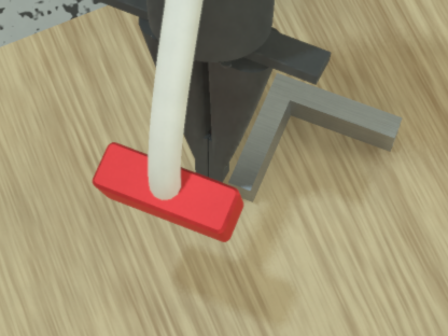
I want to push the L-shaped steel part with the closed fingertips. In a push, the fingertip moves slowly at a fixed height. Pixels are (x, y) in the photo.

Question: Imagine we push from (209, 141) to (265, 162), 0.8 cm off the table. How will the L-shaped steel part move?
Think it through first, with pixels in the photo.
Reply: In the photo, it goes mostly right.
The center of mass is at (302, 127).
The push's line passes below the center of mass.
Pushing right, below the center of mass, turns it counterclockwise.
Answer: It slides, and turns counterclockwise by about 20° (seen from above).
